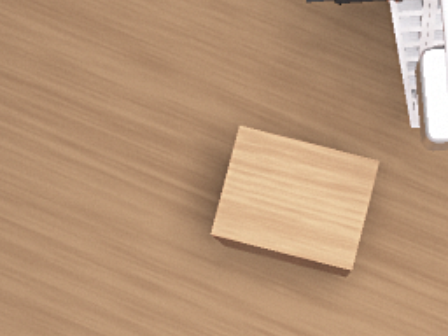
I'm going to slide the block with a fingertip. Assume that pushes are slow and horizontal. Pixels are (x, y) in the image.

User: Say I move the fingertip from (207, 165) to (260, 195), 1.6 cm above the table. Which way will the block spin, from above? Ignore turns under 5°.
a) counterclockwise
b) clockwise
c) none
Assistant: c
